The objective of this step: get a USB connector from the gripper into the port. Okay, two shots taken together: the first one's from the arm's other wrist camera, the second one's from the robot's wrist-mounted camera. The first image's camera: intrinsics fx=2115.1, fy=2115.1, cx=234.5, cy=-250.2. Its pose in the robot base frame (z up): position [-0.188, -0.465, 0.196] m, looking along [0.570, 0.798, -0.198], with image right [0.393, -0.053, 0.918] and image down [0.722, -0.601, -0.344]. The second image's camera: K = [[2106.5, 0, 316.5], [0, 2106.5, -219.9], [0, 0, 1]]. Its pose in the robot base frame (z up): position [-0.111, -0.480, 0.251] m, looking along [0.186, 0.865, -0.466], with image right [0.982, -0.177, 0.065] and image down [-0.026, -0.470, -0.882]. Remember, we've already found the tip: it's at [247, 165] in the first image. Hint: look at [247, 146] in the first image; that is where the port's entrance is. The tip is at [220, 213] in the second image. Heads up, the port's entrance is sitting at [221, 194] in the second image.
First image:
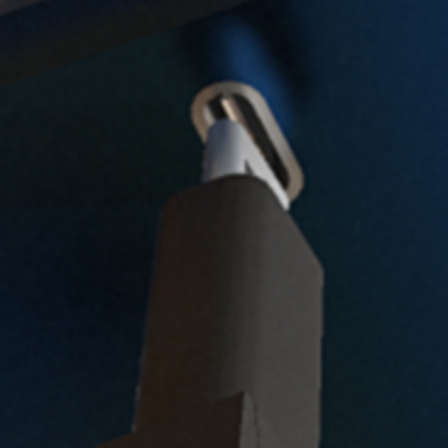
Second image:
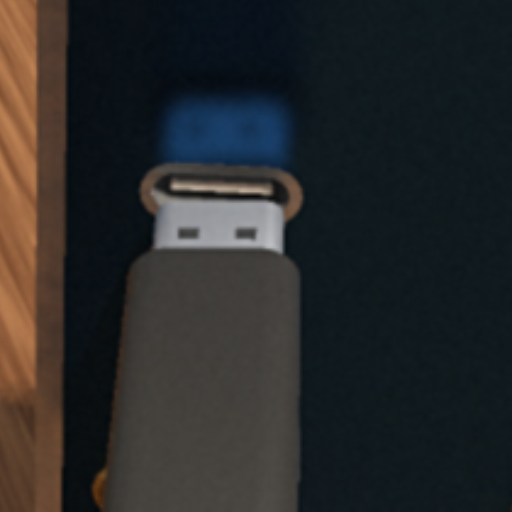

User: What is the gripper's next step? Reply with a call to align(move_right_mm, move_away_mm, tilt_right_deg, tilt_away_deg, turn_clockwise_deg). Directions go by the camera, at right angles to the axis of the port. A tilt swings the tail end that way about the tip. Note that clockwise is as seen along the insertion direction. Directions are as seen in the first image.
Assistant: align(0.0, 0.0, 2, -1, 4)
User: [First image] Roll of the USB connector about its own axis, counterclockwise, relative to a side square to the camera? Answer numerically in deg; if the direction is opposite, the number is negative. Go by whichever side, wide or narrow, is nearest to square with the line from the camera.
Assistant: 30.2
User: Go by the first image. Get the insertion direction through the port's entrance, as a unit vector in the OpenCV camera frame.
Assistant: [0.02, -0.46, 0.89]
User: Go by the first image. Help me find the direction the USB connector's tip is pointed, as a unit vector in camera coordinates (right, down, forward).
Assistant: [0.05, -0.48, 0.88]
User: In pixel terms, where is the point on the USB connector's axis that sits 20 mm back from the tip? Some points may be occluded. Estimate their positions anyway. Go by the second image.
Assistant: [204, 451]
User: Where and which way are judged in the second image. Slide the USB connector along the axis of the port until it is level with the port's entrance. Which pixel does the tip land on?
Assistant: [221, 194]
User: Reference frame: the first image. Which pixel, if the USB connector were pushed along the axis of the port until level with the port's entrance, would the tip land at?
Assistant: [248, 145]
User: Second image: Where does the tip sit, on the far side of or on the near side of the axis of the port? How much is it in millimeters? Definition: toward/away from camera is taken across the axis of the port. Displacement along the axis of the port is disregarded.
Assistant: 0 mm
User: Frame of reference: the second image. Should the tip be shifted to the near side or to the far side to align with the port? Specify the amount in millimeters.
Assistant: 0 mm
